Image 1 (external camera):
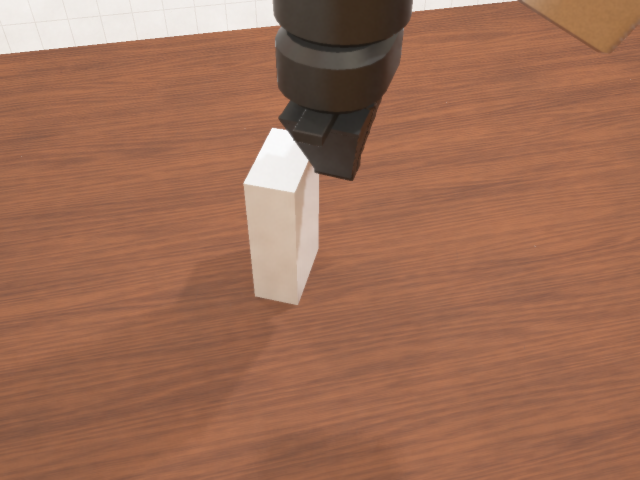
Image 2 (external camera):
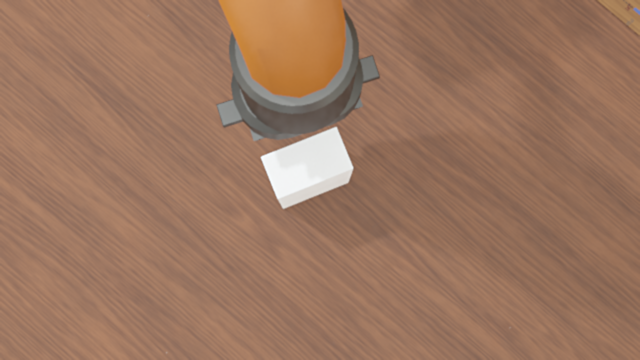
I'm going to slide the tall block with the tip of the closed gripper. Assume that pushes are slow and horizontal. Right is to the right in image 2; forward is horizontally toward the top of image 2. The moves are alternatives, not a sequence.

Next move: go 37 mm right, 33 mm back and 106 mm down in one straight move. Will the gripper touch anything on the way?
Yes

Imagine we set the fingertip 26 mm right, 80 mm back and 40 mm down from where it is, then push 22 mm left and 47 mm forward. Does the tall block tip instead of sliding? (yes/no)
yes

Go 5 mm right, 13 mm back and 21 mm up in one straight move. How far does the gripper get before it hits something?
All the way
